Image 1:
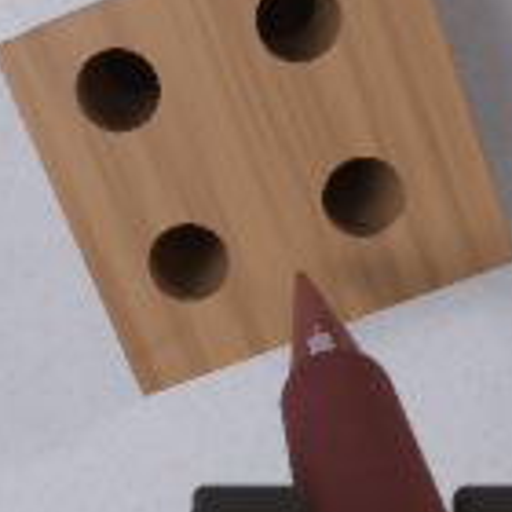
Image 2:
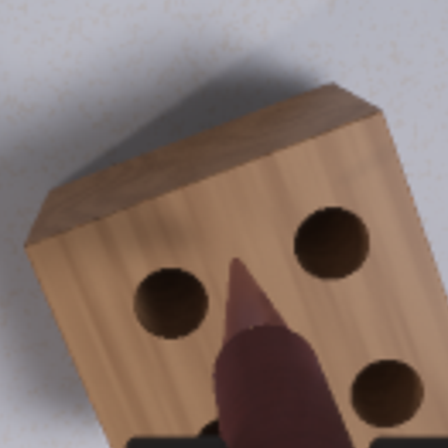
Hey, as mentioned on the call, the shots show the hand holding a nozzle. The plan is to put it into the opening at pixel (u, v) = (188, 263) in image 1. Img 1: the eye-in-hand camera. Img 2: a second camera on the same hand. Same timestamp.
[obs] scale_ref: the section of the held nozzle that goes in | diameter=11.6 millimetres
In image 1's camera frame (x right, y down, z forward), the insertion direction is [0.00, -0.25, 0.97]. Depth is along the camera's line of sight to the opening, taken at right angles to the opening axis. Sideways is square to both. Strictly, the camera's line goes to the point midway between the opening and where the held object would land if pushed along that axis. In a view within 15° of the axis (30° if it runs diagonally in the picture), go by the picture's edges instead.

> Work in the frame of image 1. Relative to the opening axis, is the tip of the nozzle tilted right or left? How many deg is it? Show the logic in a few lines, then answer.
Tip at (301, 277)
50 mm back along its center line: (335, 395)
If it were straight, that would be at (331, 397)
The difference has a component of 4.1 px right
At about 8.42 px/mm, that's 4.1 / 8.42 = 0.5 mm
Its back end leans asin(0.5 / 50) = 1° that way, so its tip points left
Answer: Left, 1 degree
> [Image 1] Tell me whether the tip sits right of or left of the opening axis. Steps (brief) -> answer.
Tip at (301, 277), opening at (188, 263)
Gap along the axis ≈ 11.1 mm
Pushed straight in, it lands at (296, 258)
Its miss has a component of 107.6 px right
Scale that way ≈ 5.85 px/mm
Offset = 107.6 / 5.85 = 18.4 mm
Answer: Right
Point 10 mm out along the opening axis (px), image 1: (187, 279)
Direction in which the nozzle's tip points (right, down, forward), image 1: [-0.01, -0.25, 0.97]
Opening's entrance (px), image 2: (331, 244)
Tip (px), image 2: (236, 264)
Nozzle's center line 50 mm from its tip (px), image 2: (264, 369)
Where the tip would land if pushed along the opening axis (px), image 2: (231, 248)
